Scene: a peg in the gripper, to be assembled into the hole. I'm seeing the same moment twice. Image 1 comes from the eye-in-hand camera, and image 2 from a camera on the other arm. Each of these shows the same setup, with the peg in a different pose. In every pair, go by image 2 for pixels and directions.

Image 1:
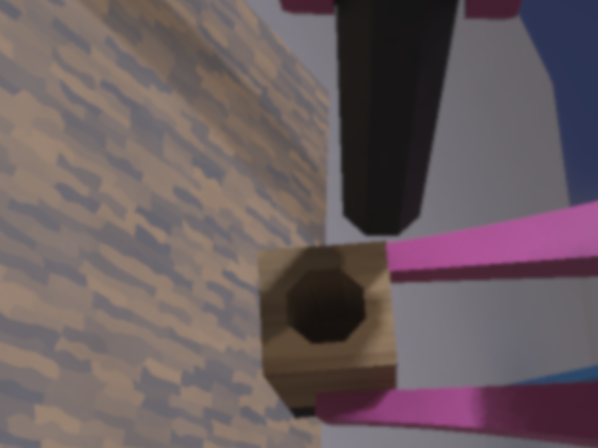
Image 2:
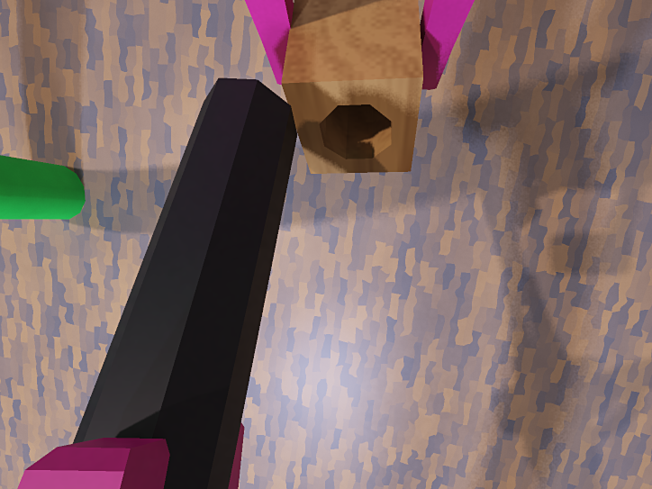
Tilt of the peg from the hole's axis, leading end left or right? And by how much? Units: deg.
Right, 3.0°
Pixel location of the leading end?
[252, 118]
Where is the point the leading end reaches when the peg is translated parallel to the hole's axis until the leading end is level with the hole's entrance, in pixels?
[258, 87]

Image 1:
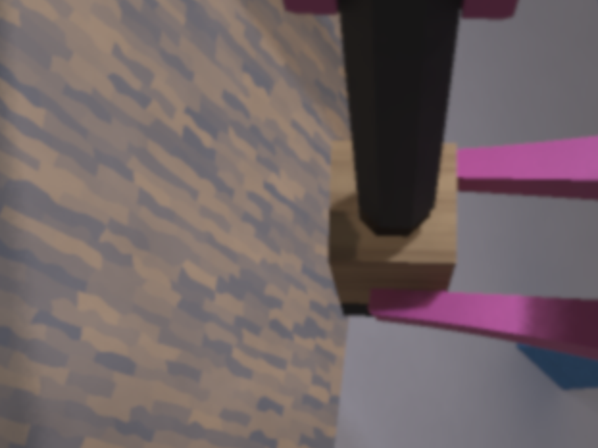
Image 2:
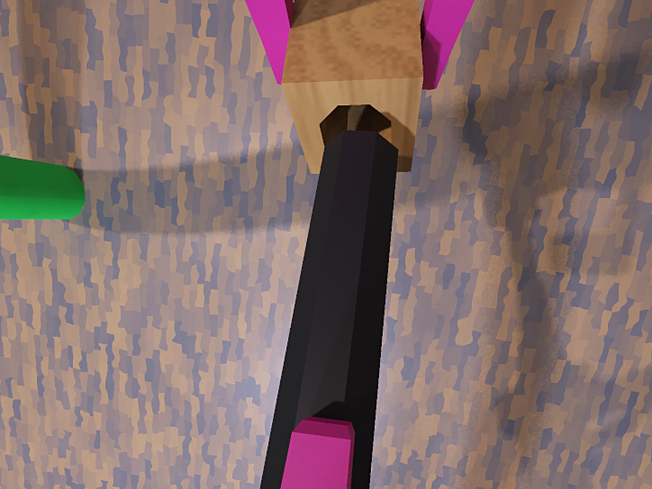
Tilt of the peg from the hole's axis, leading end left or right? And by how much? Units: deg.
Right, 5.0°
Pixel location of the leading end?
[361, 158]
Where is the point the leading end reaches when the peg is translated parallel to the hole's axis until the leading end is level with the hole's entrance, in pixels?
[362, 132]

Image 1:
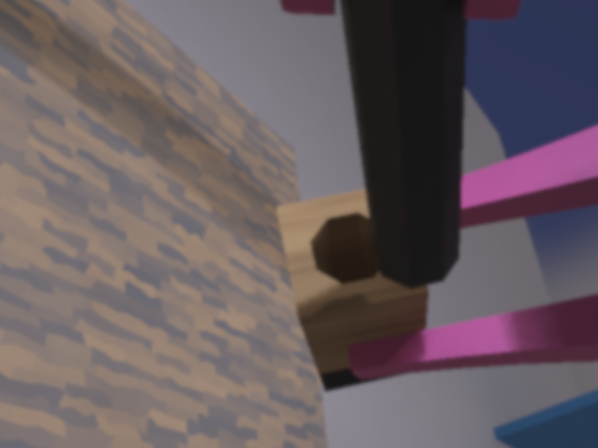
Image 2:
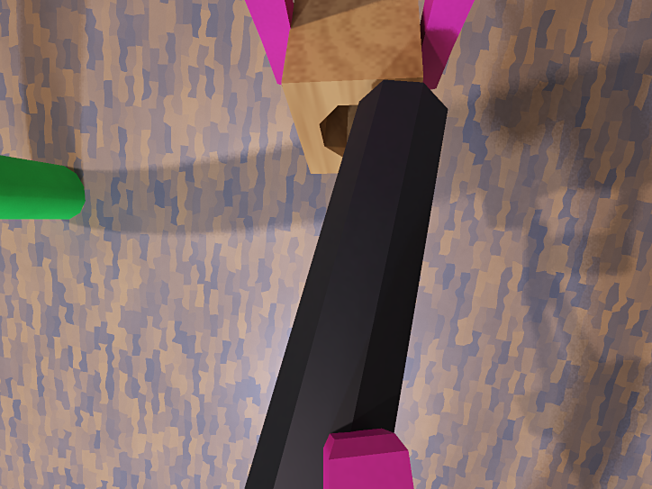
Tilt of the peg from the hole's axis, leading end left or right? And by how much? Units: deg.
Right, 11.3°
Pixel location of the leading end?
[401, 120]
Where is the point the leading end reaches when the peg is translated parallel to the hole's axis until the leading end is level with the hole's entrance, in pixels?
[400, 86]
